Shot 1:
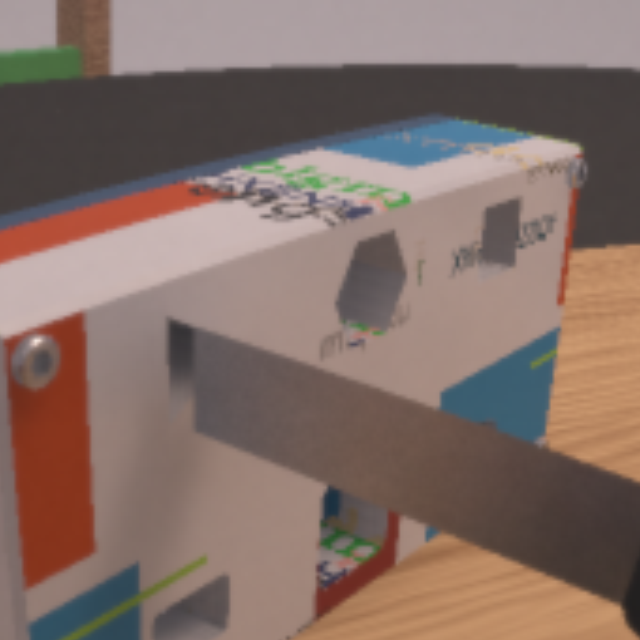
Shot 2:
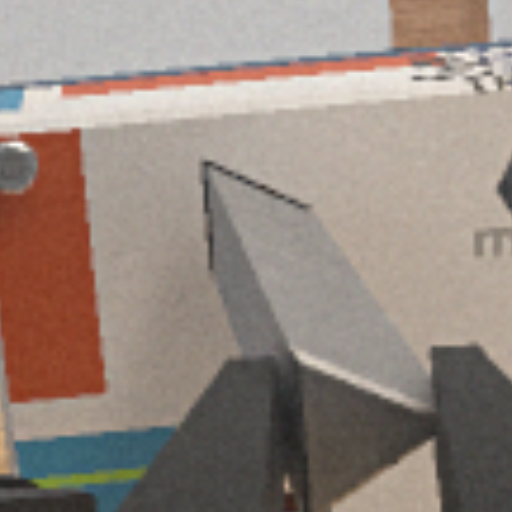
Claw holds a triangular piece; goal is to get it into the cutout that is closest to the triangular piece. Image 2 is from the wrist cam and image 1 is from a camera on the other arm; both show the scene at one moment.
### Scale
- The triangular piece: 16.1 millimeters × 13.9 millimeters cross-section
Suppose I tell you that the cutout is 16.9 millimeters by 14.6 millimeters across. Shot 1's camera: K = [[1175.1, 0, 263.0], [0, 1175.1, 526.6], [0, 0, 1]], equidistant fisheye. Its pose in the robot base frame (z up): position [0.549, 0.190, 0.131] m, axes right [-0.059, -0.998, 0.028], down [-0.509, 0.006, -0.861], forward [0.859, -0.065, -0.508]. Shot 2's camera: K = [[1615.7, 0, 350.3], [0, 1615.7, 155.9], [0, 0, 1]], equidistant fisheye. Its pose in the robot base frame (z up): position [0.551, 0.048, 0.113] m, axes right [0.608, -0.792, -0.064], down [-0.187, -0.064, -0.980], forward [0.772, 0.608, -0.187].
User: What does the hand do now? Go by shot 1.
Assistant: It's lined up and straight, so slide it straight in.
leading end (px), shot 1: [212, 368]
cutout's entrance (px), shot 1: [191, 362]
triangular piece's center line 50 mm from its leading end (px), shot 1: [521, 482]
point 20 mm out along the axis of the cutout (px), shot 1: [300, 401]
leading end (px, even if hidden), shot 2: [245, 221]
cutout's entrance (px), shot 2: [241, 215]
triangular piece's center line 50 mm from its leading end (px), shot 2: [299, 327]
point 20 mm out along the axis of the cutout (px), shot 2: [258, 249]
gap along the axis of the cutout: 3.8 mm
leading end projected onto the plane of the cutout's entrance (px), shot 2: [242, 214]
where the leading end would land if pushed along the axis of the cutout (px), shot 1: [192, 362]
